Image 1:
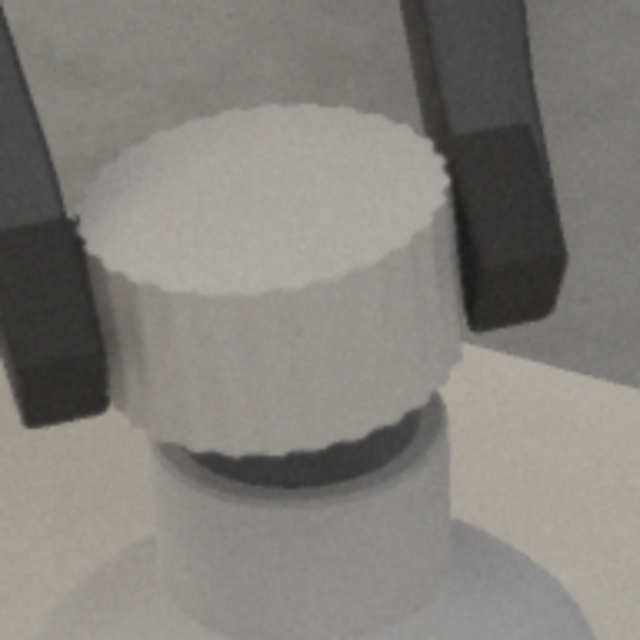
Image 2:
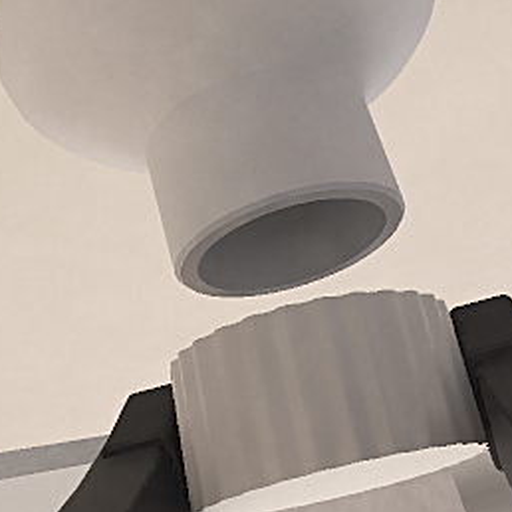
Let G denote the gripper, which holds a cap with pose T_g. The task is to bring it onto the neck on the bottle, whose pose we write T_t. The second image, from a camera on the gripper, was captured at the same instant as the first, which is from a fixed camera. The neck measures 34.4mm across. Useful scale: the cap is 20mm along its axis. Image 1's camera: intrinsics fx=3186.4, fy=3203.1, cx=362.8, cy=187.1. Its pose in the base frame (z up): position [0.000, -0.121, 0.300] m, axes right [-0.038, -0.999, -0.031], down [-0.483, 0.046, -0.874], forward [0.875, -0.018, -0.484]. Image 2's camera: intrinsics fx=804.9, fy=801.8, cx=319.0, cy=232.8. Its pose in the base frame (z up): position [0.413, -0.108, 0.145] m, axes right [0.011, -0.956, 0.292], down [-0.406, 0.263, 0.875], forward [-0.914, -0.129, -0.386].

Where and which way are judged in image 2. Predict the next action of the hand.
Swing the cap's rear end 4° to the right, pivoting on its leading end. Move the cap 1.8 mm to the right and 5.7 mm nearer to the camera. Then slide it straight on.
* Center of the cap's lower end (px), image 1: (283, 350)
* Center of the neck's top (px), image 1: (298, 418)
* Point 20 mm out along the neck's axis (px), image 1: (290, 266)
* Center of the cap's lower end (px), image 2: (310, 343)
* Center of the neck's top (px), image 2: (293, 248)
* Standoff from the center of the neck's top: 12.7 mm
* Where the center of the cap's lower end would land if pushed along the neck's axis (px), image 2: (286, 265)
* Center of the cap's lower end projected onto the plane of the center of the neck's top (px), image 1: (288, 447)
